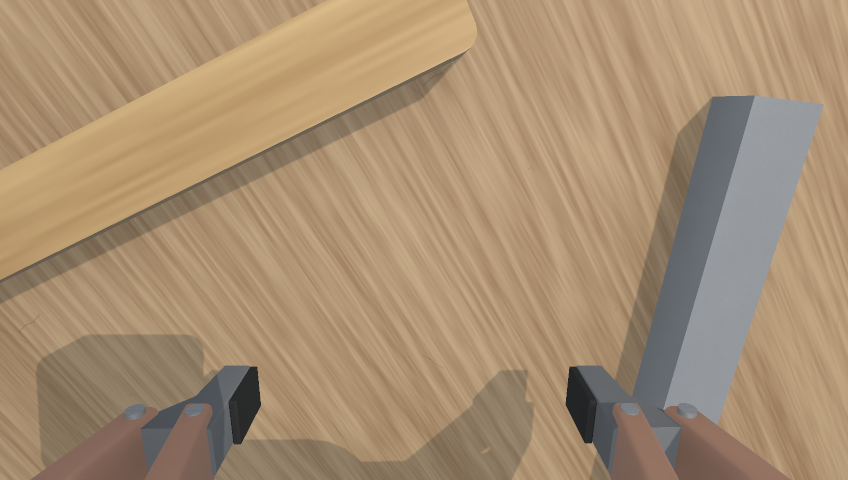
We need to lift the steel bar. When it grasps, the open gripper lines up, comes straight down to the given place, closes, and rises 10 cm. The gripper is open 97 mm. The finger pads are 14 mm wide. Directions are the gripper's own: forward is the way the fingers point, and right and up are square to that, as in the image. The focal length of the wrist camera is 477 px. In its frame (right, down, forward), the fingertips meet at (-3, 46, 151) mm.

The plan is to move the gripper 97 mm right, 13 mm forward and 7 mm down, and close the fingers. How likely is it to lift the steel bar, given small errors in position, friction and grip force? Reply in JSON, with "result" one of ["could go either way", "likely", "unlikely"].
{"result": "could go either way"}
